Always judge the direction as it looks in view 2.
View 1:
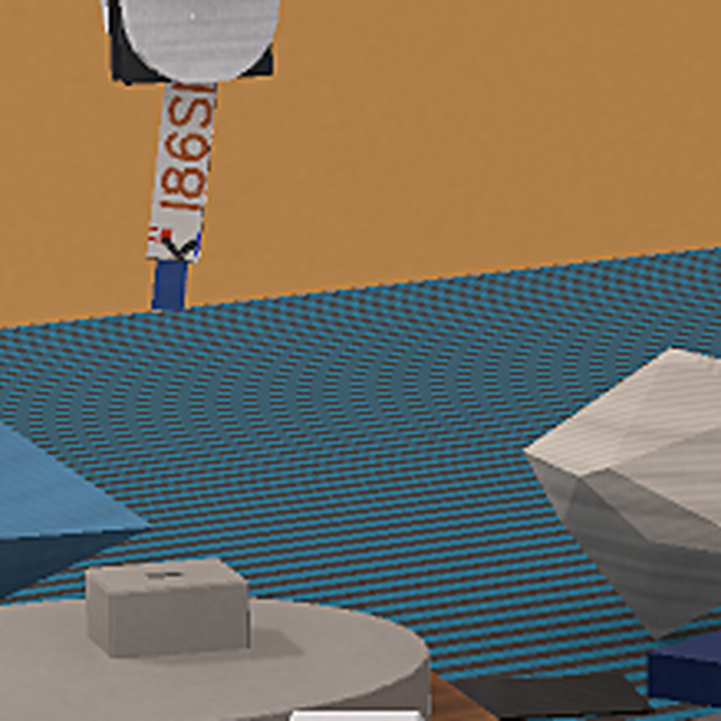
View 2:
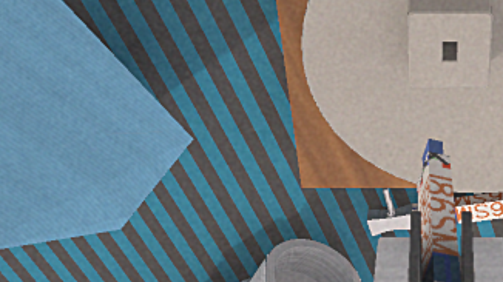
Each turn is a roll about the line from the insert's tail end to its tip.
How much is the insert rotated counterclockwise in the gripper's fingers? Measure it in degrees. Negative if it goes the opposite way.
-16

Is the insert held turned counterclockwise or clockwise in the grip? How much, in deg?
Clockwise, 16 deg
